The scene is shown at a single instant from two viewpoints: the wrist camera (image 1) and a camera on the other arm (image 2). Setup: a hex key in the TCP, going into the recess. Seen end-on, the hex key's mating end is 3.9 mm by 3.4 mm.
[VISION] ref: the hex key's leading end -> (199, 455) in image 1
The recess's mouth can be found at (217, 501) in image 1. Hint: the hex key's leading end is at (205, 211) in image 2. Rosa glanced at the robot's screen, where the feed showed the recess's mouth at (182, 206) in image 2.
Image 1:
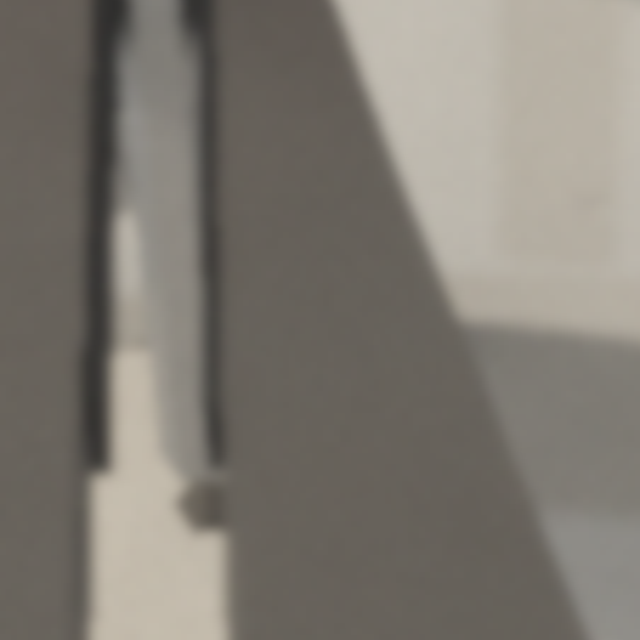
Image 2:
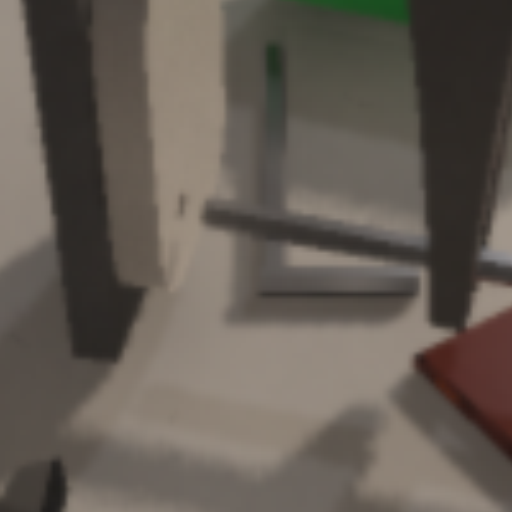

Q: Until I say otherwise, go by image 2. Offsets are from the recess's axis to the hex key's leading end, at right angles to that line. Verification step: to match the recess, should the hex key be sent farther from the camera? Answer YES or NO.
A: NO
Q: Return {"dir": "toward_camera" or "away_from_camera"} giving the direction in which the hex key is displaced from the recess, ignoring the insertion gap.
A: {"dir": "away_from_camera"}
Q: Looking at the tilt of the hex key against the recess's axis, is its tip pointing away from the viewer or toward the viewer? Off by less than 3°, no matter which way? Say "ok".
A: away
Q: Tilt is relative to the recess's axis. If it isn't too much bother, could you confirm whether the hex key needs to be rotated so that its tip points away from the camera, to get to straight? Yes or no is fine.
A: No
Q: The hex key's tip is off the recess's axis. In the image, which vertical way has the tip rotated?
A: Up
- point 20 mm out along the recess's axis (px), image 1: (152, 234)
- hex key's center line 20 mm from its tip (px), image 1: (173, 181)
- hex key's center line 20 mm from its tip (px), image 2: (365, 242)
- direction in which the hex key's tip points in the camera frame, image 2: [-0.96, -0.21, 0.18]
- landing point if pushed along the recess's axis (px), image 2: (183, 208)
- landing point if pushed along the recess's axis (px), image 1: (207, 489)
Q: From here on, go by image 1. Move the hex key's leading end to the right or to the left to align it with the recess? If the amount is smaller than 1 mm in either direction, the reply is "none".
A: none
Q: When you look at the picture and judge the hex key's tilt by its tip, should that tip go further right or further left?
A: The tip should go further right.
